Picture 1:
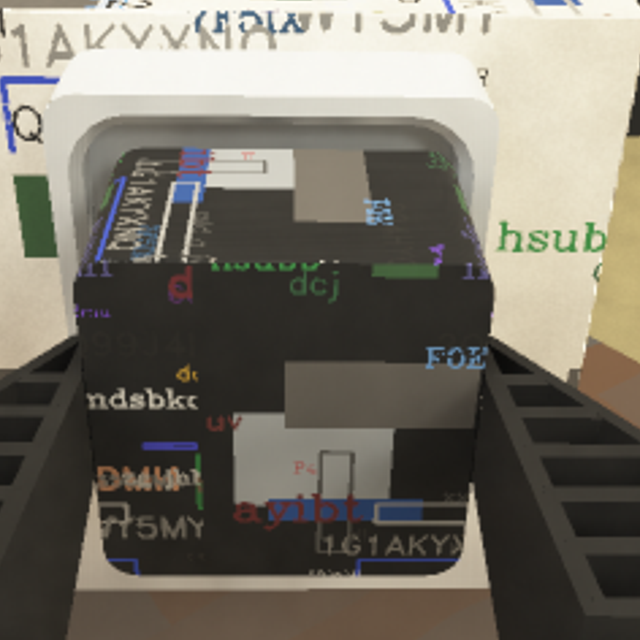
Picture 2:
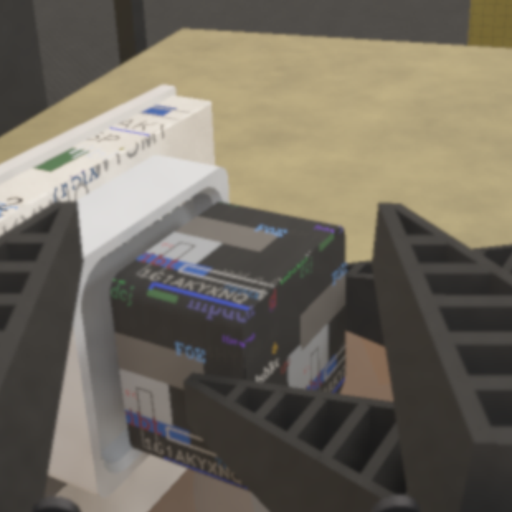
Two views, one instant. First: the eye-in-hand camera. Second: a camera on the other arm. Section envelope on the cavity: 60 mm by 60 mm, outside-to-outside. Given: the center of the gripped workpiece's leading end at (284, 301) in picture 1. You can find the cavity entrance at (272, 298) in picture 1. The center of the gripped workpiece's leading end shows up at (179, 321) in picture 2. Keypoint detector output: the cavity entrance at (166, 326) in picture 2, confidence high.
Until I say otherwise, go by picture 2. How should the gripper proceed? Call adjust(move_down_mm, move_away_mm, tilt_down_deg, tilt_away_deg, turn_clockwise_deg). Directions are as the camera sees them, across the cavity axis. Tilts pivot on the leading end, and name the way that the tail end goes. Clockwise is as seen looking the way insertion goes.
adjust(2.2, -0.9, 0, 1, 0)
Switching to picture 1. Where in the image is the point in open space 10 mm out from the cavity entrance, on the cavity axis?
(272, 329)
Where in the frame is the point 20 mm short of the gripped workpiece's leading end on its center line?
(284, 366)
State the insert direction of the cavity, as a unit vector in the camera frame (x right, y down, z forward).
[-0.03, -0.56, 0.83]
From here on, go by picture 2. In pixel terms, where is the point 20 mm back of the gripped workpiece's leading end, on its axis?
(242, 339)
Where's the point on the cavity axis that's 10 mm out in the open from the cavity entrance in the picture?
(197, 335)
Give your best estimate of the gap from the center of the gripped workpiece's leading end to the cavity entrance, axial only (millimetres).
3.0
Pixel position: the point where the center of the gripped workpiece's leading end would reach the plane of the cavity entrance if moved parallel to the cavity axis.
(170, 318)
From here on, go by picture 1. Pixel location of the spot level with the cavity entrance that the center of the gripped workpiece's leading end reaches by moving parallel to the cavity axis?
(284, 292)
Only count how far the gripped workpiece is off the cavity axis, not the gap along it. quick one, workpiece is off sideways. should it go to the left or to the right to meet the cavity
to the left
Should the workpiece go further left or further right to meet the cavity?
left
